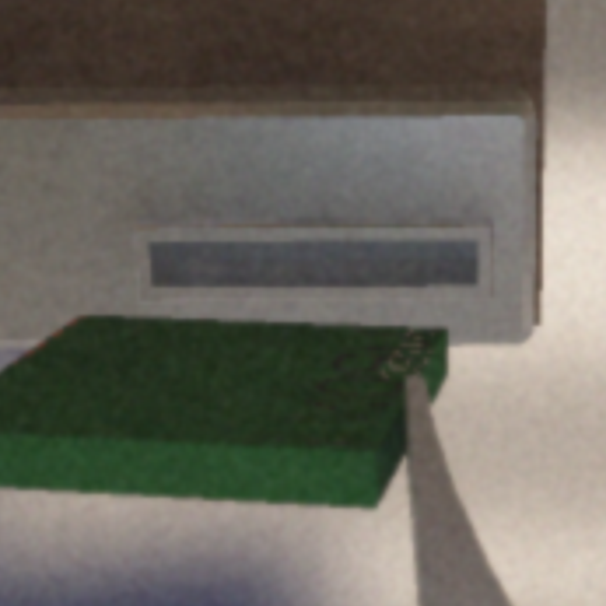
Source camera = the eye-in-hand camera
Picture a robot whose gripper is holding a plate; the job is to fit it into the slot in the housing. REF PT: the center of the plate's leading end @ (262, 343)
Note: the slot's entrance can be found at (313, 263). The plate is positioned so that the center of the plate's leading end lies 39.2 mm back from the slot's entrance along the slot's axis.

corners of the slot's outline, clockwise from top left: (148, 241), (477, 239), (477, 286), (151, 287)
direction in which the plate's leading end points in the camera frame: [0.17, -0.32, 0.93]
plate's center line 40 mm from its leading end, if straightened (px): (219, 449)
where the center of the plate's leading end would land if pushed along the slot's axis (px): (291, 272)
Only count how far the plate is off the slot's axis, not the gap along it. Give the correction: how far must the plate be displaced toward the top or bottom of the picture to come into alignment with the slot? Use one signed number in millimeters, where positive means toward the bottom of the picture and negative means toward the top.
-1.3 mm
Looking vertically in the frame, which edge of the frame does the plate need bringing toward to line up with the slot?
The top edge
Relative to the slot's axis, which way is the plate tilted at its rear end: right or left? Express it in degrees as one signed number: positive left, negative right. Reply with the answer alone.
9
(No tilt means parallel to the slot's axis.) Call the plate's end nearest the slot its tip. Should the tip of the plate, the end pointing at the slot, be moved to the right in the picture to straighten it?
No
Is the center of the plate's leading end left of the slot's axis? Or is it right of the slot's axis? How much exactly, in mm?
left, 3.4 mm
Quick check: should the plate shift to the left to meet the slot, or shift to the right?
It should shift to the right.
